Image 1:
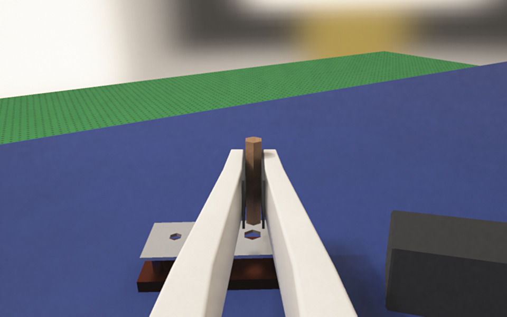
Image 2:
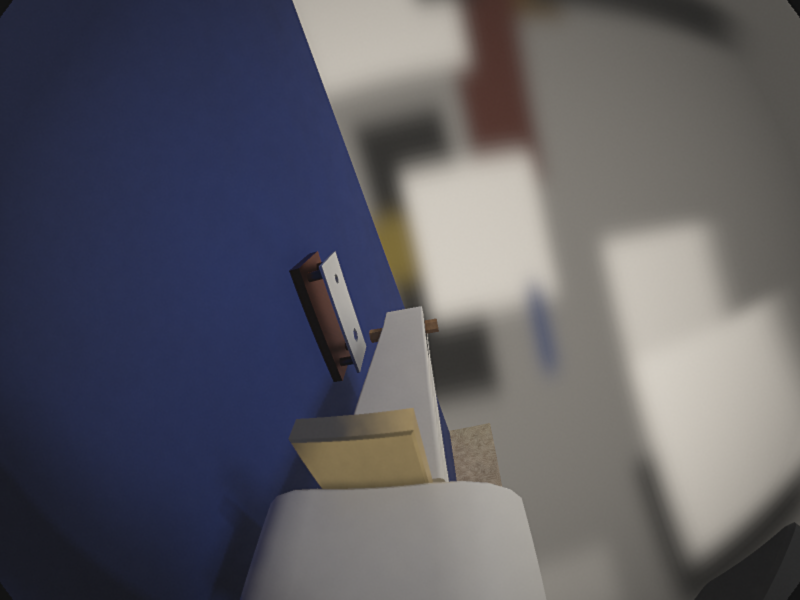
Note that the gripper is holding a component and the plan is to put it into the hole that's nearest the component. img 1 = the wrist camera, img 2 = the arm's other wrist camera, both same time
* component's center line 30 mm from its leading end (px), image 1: (253, 157)
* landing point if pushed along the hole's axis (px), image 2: (355, 339)

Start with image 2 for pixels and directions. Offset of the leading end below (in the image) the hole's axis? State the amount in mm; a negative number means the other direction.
2

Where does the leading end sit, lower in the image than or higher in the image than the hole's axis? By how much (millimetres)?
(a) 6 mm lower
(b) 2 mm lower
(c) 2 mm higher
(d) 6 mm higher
b
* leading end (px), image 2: (370, 336)
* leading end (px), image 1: (253, 221)

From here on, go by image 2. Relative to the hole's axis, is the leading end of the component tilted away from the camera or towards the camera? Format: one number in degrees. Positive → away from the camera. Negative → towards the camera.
-1
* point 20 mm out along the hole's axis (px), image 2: (389, 328)
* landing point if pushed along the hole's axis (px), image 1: (254, 239)
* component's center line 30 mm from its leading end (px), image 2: (423, 327)
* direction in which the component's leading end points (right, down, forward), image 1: [0.00, 0.93, 0.38]
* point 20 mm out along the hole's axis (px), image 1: (251, 195)

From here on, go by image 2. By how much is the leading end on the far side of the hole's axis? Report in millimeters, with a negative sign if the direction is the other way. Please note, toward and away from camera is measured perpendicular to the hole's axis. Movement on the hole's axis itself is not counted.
-3

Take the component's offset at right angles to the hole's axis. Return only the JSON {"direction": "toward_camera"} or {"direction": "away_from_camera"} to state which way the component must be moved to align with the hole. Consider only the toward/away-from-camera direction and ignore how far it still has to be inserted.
{"direction": "away_from_camera"}
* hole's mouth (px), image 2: (355, 334)

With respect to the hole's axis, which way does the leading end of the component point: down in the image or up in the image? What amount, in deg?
up, 1°

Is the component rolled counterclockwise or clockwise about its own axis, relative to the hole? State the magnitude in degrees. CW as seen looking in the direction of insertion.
0°
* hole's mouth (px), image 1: (252, 234)
